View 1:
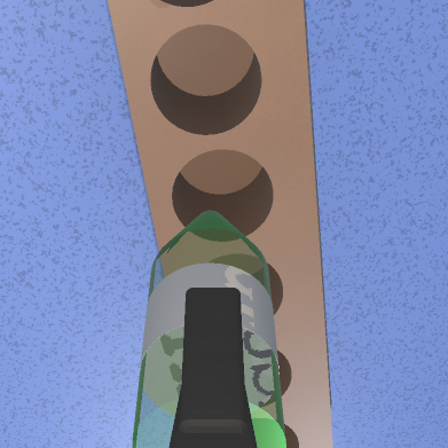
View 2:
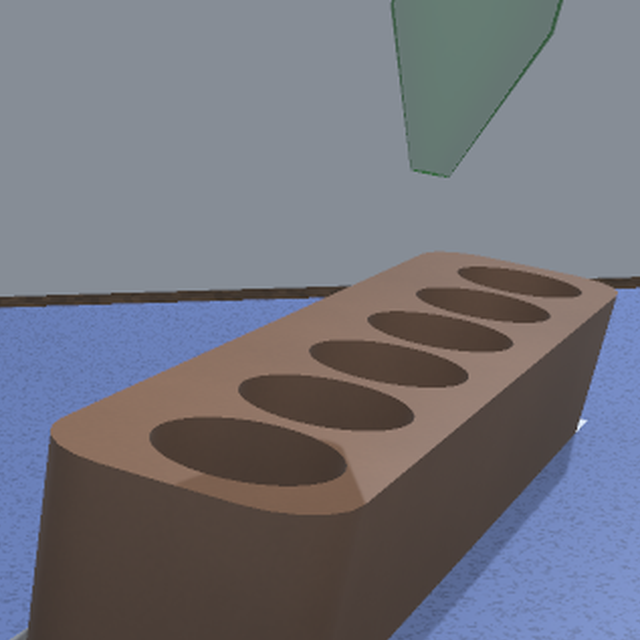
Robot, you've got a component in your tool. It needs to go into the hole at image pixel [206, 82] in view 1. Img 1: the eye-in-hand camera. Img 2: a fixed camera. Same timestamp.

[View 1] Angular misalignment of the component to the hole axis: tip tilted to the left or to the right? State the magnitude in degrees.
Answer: Right, 1°
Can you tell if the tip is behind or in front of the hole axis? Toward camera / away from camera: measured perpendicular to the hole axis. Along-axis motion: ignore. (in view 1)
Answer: Behind
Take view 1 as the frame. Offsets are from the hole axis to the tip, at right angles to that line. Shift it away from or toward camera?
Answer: Toward
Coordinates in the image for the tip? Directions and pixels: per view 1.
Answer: (210, 221)
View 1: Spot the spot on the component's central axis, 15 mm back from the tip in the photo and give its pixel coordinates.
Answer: (210, 263)
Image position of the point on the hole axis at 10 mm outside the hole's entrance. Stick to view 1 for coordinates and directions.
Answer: (206, 96)
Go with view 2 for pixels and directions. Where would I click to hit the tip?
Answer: (429, 173)
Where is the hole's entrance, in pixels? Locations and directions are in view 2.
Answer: (325, 401)
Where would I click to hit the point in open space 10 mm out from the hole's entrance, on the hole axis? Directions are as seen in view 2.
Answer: (340, 330)
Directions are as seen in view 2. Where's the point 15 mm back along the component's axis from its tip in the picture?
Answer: (460, 57)
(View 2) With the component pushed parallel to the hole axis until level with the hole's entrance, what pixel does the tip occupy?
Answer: (383, 377)
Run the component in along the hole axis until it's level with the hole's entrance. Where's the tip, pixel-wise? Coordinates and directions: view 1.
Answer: (208, 164)
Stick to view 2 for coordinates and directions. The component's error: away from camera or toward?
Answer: Away from the camera.
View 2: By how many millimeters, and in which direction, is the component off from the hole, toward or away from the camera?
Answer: 18.3 mm away from the camera
